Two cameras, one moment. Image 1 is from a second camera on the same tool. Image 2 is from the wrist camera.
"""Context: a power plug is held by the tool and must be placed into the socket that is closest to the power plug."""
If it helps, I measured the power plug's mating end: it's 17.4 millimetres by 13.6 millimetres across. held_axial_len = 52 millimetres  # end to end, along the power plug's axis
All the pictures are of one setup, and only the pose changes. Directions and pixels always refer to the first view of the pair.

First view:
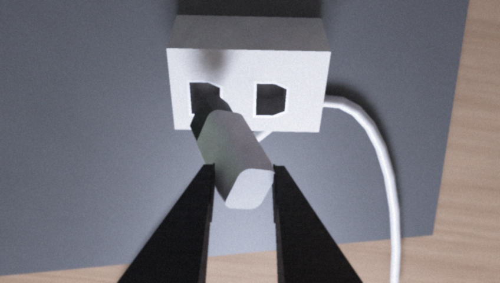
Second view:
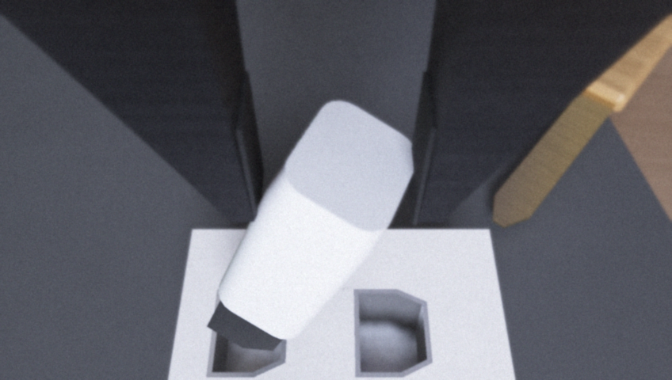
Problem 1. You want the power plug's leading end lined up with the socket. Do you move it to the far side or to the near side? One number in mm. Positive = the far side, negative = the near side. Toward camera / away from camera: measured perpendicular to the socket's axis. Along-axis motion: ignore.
0.7
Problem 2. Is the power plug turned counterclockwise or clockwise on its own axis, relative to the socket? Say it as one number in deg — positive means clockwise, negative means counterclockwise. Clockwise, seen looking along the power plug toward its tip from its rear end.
23.6
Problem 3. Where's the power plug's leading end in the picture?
[209, 111]
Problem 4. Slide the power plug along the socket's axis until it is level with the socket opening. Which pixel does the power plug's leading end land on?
[211, 98]
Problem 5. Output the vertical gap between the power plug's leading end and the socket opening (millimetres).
10.9

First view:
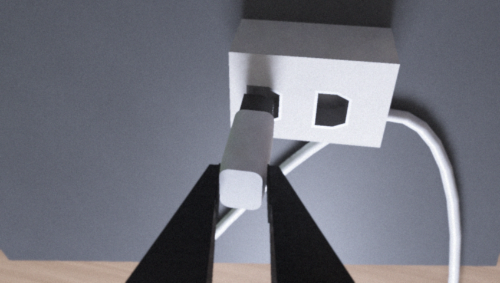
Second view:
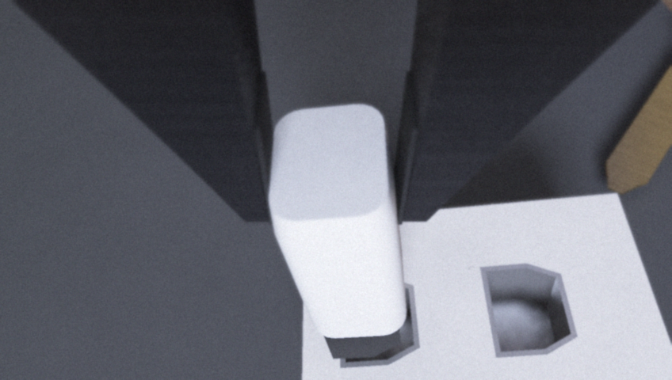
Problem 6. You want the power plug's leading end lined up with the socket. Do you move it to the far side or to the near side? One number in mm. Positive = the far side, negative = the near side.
-1.2
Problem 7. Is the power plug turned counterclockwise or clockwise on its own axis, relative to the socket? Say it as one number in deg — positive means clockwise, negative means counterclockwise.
1.0
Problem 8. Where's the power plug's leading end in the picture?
[258, 110]
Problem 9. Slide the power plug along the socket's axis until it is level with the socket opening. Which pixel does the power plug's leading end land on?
[259, 106]
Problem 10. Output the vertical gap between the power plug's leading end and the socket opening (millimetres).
3.5

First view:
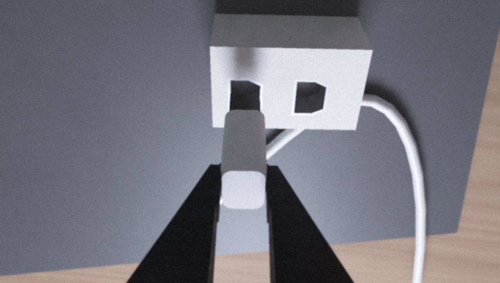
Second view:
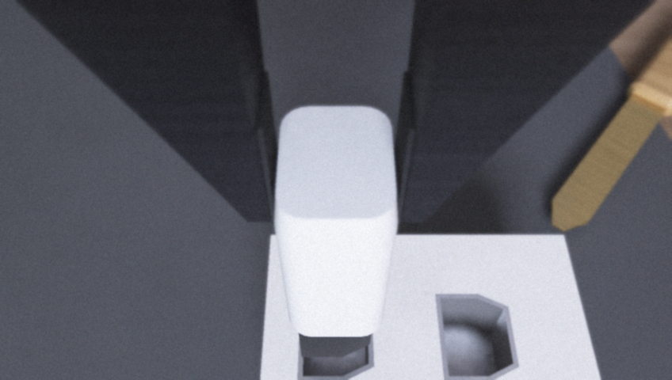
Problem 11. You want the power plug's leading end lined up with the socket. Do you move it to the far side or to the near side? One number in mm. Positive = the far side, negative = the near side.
0.0
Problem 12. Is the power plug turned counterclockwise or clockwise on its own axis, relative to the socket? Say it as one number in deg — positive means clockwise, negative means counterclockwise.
0.0
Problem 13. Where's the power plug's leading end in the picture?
[245, 109]
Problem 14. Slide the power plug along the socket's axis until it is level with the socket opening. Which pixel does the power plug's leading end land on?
[245, 96]
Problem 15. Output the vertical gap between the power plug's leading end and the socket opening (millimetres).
10.5

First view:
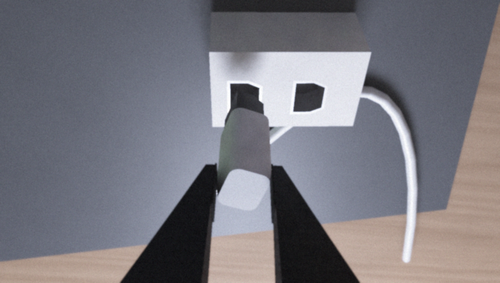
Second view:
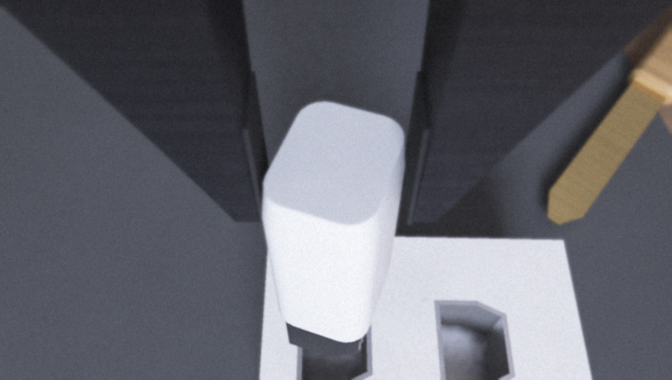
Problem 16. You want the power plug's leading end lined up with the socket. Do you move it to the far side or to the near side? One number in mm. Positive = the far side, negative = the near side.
2.3
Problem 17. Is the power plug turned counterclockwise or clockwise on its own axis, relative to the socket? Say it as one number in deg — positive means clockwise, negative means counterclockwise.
19.5
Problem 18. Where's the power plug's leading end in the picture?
[244, 109]
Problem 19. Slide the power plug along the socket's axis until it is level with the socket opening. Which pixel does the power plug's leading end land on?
[244, 94]
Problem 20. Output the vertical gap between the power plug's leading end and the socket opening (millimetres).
11.0

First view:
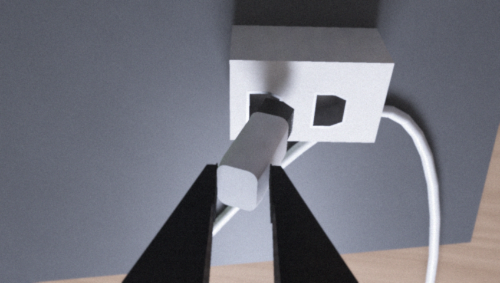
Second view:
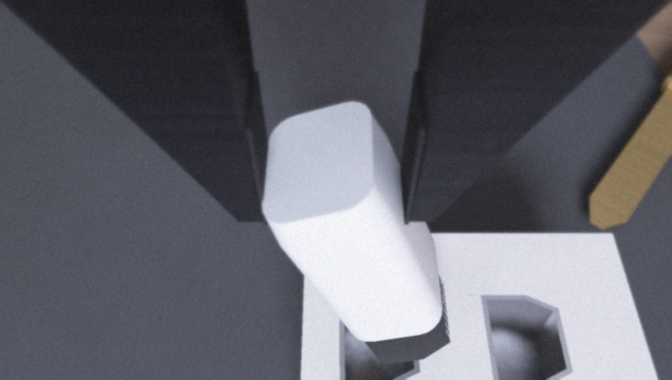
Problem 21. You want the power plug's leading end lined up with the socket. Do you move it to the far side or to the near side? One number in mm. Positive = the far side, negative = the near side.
0.6
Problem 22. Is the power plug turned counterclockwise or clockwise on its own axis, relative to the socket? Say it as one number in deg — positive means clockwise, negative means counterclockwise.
0.0
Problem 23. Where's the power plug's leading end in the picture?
[279, 116]
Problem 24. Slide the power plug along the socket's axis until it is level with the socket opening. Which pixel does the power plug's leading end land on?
[278, 107]
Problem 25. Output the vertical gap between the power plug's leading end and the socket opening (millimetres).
7.3

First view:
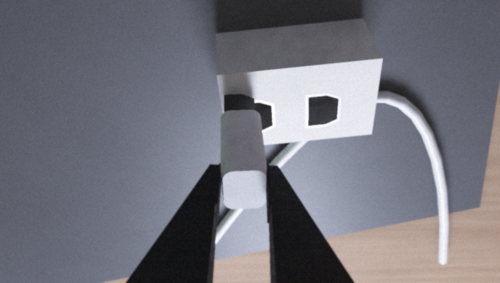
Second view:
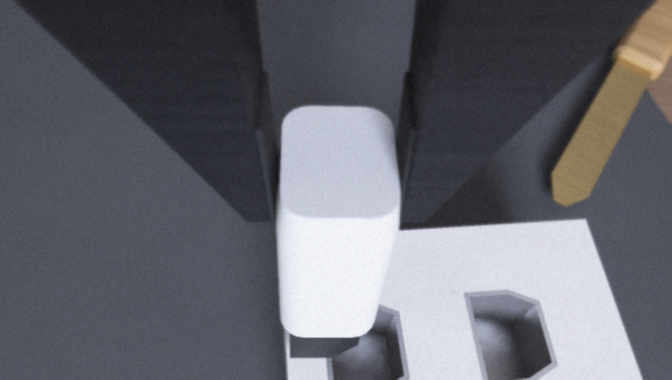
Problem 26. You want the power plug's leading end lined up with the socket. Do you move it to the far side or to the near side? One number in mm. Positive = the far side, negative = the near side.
6.5
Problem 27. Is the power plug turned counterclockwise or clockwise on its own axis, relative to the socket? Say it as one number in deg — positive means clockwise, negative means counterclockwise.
4.6
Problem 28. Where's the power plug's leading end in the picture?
[239, 109]
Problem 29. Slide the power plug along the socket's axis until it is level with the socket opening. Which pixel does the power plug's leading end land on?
[239, 108]
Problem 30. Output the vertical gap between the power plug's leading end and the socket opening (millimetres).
1.3
